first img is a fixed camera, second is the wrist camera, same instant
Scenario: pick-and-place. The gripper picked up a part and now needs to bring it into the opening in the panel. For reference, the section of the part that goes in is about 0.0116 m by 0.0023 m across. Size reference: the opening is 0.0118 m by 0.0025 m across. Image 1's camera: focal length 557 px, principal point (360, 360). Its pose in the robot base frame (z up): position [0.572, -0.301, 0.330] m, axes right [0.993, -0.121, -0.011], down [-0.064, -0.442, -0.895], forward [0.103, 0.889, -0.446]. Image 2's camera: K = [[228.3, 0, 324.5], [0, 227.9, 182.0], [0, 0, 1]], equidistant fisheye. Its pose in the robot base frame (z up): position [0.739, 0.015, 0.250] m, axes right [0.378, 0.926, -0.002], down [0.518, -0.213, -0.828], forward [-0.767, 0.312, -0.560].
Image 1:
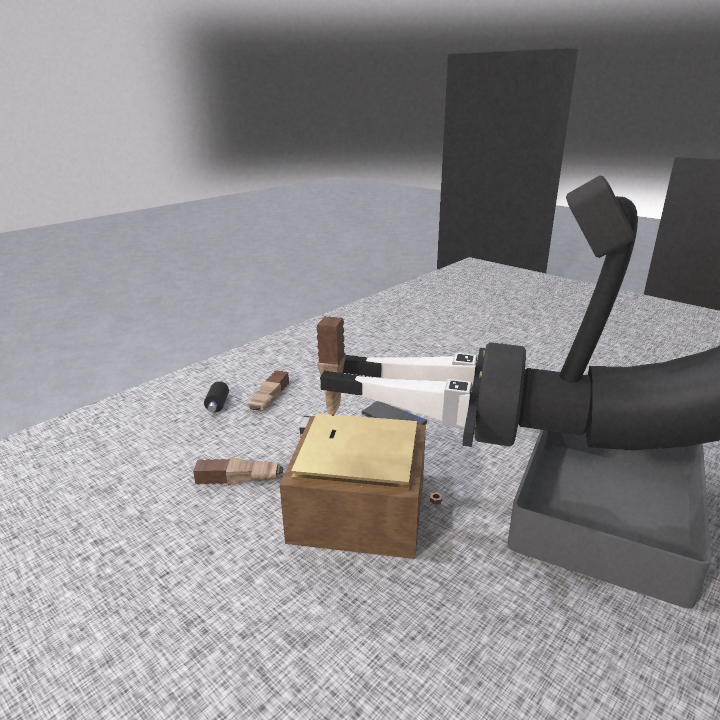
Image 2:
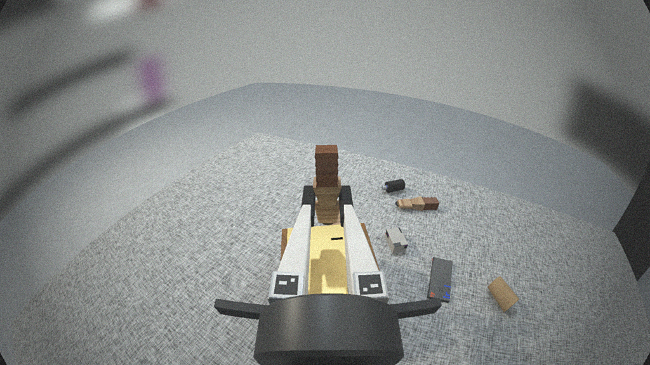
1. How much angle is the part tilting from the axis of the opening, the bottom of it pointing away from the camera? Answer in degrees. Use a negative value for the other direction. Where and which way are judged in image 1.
1
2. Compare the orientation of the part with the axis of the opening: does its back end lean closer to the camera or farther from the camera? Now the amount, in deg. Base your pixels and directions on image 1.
Closer, 1°
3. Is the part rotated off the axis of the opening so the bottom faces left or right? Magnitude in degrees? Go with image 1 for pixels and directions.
0°
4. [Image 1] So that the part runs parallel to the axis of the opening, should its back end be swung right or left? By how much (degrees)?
0°
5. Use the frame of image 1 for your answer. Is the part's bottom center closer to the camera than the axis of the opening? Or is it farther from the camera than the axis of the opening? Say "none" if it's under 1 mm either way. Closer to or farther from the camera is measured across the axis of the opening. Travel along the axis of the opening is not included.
Closer
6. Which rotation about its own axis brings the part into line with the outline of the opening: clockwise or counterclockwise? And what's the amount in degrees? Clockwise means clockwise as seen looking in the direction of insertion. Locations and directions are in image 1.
Counterclockwise, 6°
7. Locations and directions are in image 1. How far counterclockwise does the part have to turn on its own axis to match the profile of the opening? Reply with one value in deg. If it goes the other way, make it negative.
6
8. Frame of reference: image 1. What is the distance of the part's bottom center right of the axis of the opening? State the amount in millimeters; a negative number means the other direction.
1.8
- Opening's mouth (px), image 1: (332, 434)
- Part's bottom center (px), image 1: (334, 414)
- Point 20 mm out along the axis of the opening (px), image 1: (331, 413)
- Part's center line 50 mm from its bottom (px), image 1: (331, 358)
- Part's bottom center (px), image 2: (327, 224)
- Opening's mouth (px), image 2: (337, 238)
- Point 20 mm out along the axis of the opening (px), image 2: (337, 225)
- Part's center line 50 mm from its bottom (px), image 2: (327, 181)
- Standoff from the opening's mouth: 26.4 mm
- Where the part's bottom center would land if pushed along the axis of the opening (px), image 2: (327, 242)
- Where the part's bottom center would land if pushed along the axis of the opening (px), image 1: (335, 441)
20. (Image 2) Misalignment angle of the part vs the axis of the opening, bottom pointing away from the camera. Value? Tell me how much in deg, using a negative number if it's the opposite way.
0
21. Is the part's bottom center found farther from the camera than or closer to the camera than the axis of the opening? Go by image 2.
Closer
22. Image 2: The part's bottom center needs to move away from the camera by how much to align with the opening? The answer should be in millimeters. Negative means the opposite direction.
5.8
